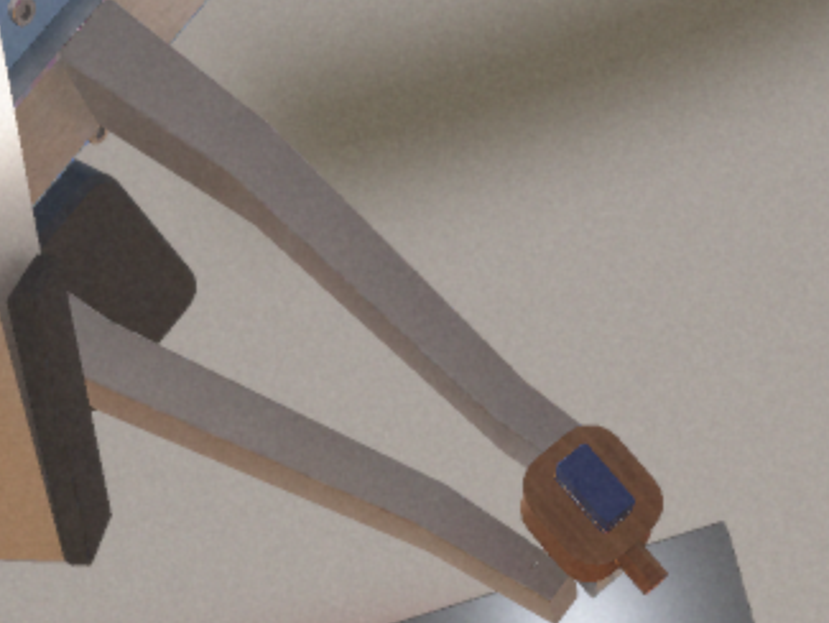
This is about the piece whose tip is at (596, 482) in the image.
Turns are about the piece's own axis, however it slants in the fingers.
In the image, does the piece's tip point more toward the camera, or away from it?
toward
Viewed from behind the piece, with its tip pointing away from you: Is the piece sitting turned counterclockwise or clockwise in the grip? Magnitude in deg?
13° counterclockwise
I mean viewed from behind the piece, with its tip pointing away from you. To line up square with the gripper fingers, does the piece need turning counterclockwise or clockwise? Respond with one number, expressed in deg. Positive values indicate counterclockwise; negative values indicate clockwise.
-13
